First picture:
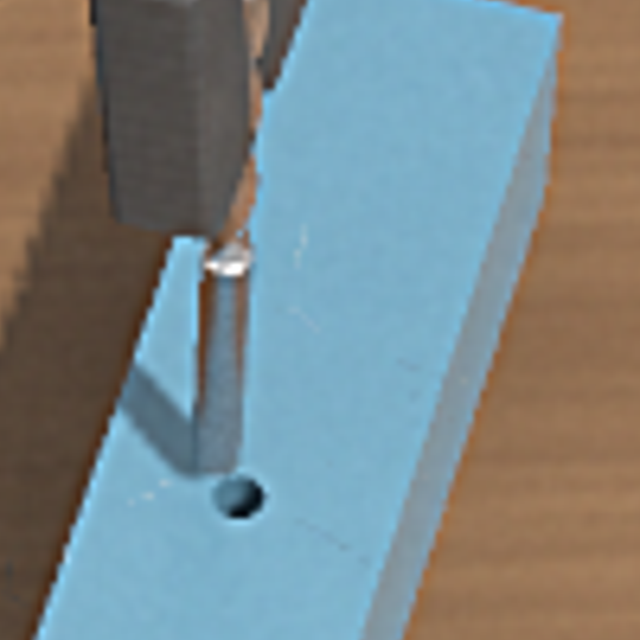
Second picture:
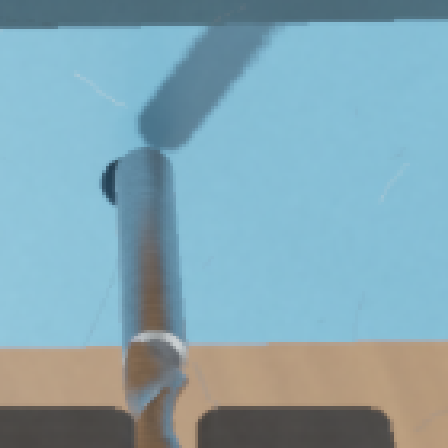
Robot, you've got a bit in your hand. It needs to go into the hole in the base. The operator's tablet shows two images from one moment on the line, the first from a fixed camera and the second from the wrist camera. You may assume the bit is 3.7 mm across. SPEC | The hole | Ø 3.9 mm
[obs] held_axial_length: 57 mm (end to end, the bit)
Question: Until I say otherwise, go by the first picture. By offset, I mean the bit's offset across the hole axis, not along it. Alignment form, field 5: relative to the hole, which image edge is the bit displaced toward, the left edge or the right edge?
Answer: Left edge
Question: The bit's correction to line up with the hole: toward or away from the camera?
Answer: Toward
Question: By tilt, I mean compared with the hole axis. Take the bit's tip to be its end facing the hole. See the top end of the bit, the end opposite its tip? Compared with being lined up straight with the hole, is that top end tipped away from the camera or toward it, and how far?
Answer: Away from the camera, 1.7 degrees.
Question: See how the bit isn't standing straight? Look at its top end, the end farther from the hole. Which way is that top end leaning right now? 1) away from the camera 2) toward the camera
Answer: 1
